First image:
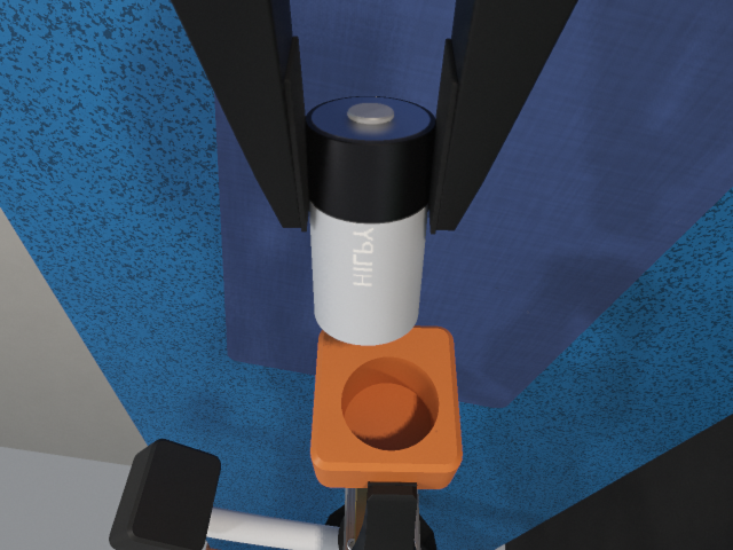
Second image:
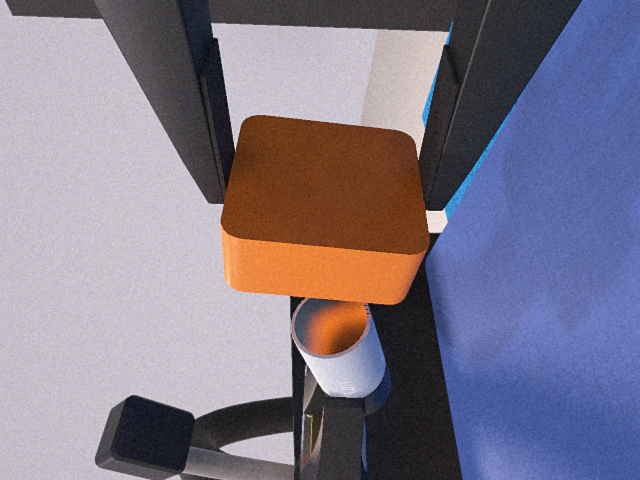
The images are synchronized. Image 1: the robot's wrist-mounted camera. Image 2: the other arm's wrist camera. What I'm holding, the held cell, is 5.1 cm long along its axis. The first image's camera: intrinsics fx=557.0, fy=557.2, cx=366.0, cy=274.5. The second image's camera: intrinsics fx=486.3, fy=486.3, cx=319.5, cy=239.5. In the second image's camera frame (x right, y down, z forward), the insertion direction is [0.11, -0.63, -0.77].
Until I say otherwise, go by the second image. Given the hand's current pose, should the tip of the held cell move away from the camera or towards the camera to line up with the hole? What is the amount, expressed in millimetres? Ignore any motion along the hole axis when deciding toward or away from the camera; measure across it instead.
Away, 5.8 mm
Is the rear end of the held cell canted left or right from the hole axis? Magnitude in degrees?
Right, 20°
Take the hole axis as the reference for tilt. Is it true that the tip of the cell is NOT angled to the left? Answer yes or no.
no
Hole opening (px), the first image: [390, 401]
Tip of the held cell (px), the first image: [366, 310]
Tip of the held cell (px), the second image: [330, 320]
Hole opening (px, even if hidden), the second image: [306, 231]
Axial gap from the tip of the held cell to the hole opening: 33.3 mm
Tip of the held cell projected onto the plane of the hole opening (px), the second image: [346, 256]
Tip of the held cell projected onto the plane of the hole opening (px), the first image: [365, 366]
